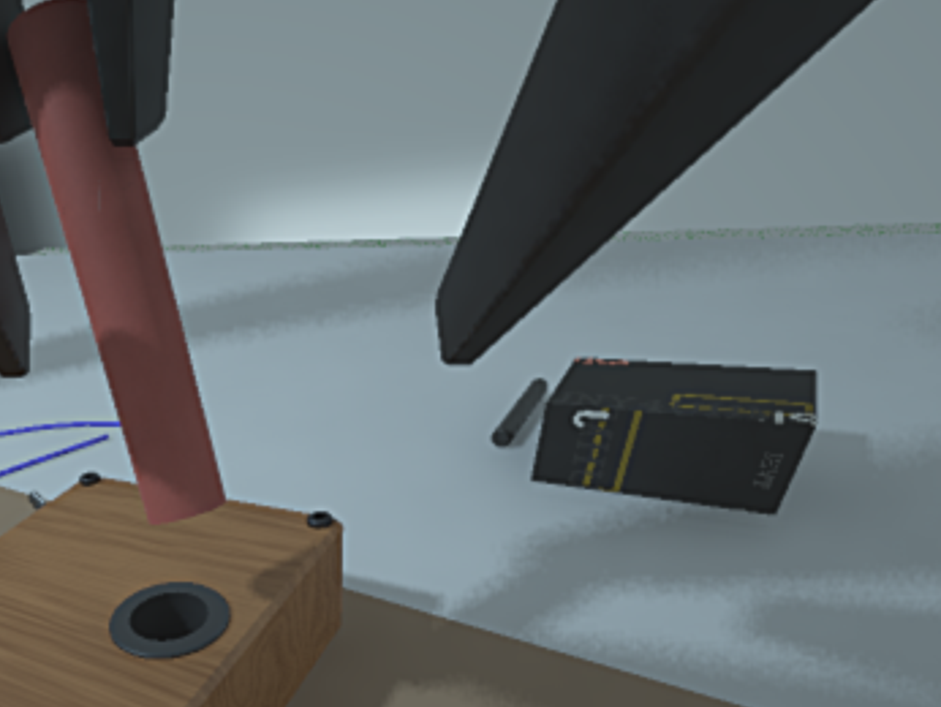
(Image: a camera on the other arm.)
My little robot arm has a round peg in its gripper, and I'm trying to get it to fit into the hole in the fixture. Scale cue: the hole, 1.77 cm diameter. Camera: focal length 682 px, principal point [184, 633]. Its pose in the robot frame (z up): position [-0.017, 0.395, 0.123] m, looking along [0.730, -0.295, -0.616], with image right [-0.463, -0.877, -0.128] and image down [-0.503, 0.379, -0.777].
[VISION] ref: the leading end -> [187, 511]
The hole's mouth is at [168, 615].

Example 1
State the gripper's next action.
Swing the round peg's back end 7 deg right and 20 deg towards the camera, pivoting on its leading end. Move the round peg 7.5 mm left and 4.4 mm towards the camera. Then slide it straight in.
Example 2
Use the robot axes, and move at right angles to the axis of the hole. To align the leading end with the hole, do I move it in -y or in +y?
+y
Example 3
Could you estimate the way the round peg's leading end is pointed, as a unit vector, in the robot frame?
[-0.35, 0.02, -0.94]
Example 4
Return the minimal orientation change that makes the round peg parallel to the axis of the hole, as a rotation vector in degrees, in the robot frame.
[-1, -21, 0]
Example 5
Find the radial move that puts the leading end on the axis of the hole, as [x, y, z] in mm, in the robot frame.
[-1.2, 8.6, 0.0]
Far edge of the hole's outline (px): [165, 592]
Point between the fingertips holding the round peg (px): [72, 136]
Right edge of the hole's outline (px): [208, 609]
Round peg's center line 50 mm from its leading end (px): [115, 245]
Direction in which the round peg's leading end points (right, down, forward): [0.27, 0.91, 0.31]
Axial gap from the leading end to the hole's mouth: 22.1 mm
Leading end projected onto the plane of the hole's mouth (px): [200, 598]
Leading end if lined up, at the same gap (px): [152, 527]
